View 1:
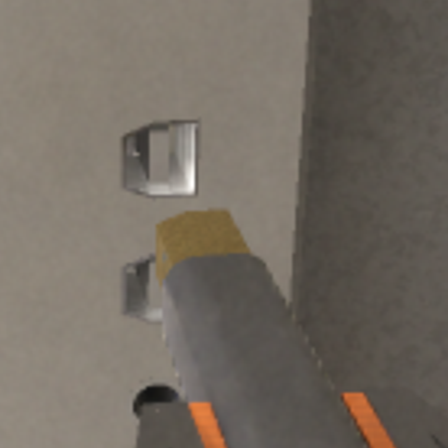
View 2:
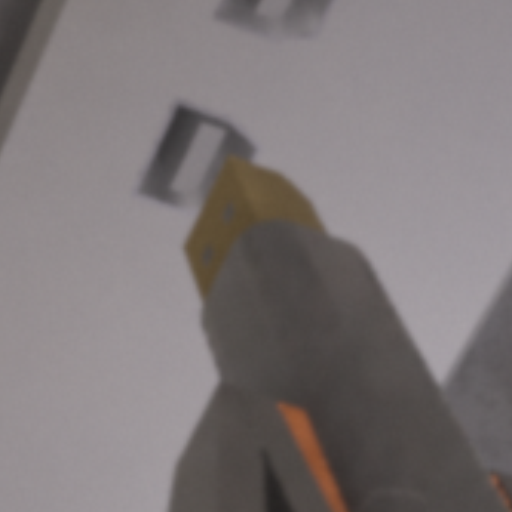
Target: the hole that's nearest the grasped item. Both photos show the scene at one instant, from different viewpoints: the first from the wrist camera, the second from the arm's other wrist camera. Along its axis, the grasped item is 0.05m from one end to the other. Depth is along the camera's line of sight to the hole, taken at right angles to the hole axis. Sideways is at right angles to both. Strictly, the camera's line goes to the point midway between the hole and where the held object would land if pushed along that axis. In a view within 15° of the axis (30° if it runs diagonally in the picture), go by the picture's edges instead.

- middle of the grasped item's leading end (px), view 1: (190, 245)
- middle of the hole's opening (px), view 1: (160, 160)
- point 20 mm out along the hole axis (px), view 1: (195, 236)
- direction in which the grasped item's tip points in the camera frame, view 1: [-0.04, -0.44, 0.90]
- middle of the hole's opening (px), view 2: (199, 163)
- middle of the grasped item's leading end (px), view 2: (248, 215)
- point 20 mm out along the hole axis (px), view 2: (245, 275)
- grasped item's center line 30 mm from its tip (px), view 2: (349, 439)
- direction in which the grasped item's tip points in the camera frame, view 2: [-0.04, -0.44, 0.90]
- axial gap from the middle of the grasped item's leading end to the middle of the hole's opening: 16.0 mm
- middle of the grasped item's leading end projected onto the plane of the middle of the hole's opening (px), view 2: (211, 130)
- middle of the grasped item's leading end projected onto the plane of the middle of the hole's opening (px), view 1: (163, 184)
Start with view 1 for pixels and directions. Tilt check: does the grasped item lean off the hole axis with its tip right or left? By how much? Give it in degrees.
0°
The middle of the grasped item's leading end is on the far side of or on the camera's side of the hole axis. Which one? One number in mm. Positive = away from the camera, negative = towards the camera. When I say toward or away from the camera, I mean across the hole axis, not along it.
2.9
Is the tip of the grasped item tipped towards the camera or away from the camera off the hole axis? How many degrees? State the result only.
0°
